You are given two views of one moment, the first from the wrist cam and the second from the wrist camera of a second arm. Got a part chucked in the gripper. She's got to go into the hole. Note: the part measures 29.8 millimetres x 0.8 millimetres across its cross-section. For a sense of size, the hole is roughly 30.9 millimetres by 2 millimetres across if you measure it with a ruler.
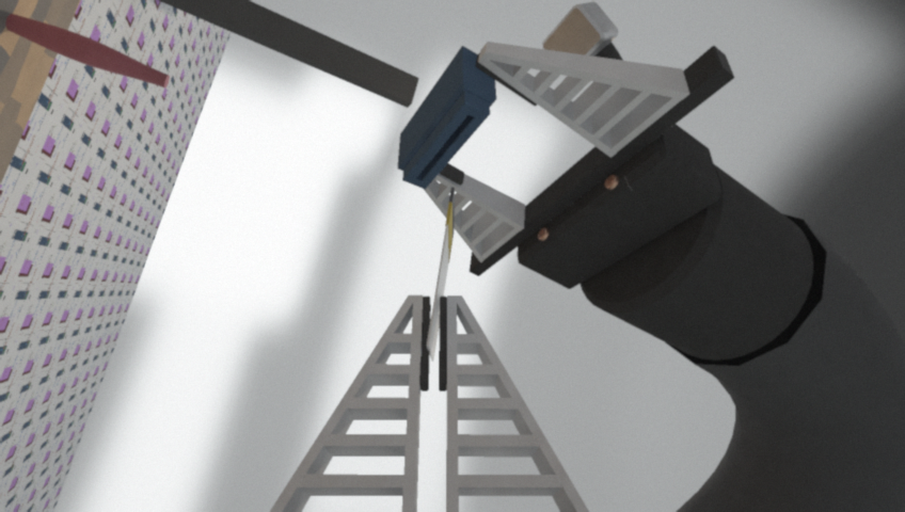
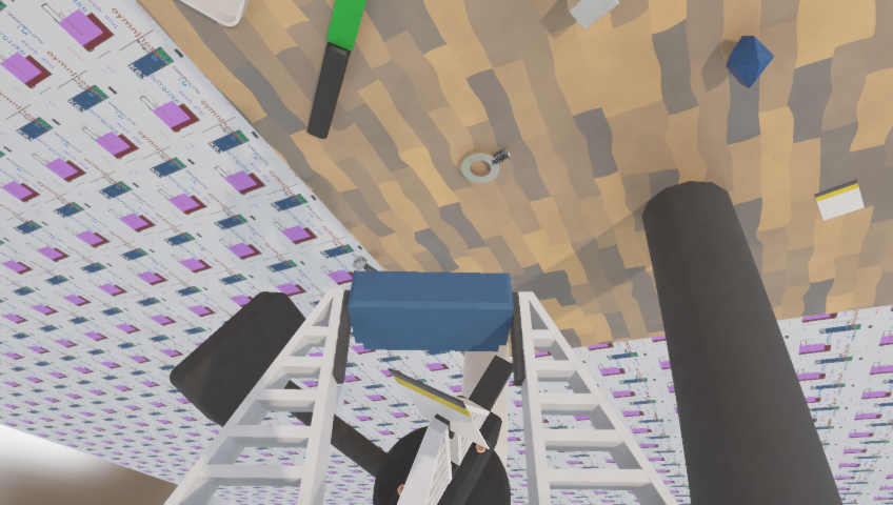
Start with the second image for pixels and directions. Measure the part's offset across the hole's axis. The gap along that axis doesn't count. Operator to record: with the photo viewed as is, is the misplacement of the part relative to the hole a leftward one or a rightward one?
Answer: Leftward
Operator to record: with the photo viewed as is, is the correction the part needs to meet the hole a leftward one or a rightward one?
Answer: Rightward
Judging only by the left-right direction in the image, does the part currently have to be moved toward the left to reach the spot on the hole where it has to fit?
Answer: No
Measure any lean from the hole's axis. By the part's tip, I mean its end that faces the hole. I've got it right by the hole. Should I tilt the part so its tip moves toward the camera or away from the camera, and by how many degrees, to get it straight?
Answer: Tip toward the camera, 2°
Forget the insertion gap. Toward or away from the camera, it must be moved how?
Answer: Away from the camera
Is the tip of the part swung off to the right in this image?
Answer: No.
